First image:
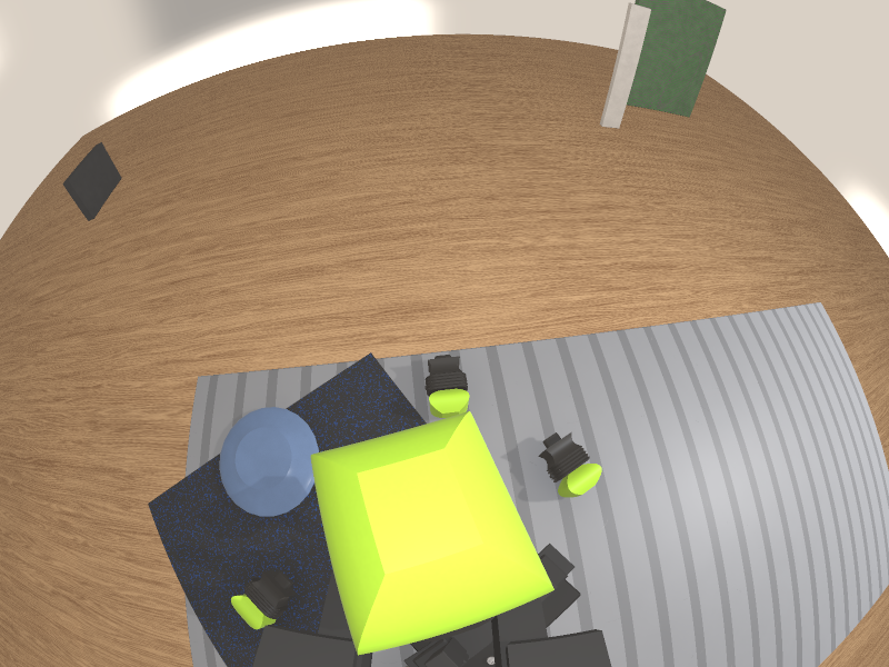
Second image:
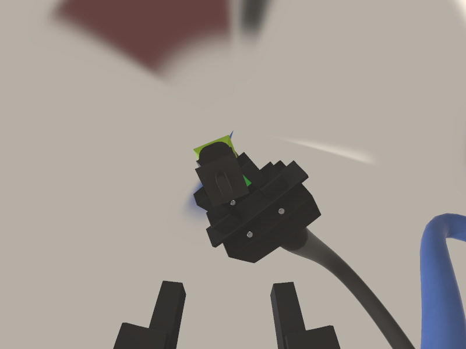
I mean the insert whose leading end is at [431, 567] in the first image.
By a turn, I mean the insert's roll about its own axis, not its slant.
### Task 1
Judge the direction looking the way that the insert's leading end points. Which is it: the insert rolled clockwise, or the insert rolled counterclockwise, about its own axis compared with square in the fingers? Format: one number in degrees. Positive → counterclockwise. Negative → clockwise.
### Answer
19.3
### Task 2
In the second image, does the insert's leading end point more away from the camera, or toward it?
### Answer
Toward
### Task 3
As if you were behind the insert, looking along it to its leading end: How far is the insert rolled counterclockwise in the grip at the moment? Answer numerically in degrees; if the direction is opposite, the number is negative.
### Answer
19.3
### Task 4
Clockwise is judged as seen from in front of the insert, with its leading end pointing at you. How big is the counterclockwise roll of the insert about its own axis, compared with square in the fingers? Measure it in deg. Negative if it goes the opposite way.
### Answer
-19.3
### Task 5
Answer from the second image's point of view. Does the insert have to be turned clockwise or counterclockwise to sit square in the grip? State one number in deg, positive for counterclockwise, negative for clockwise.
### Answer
19.3
